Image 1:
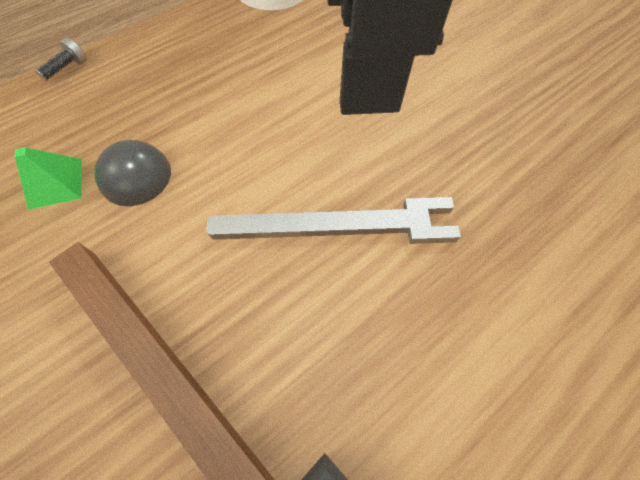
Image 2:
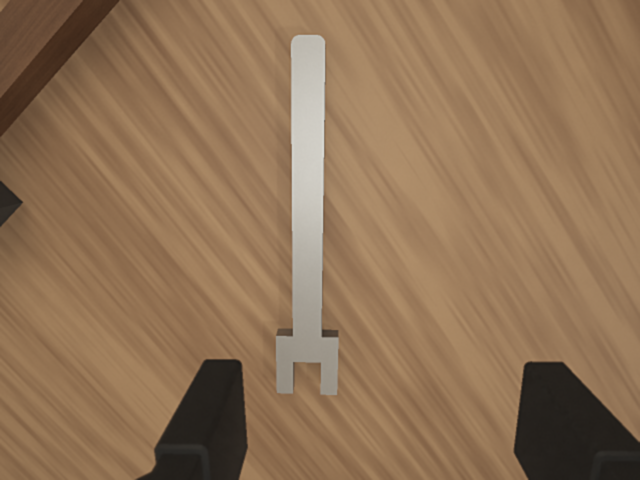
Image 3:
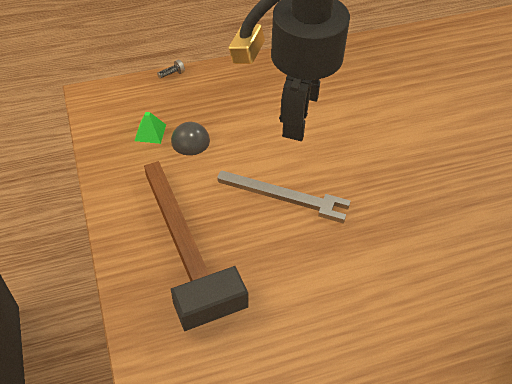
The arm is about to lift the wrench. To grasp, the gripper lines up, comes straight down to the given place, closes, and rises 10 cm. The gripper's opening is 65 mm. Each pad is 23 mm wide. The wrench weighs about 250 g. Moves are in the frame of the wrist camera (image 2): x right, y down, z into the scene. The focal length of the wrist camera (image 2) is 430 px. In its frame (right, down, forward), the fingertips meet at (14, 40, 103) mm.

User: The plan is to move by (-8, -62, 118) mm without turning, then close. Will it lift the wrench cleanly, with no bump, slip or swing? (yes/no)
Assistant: yes
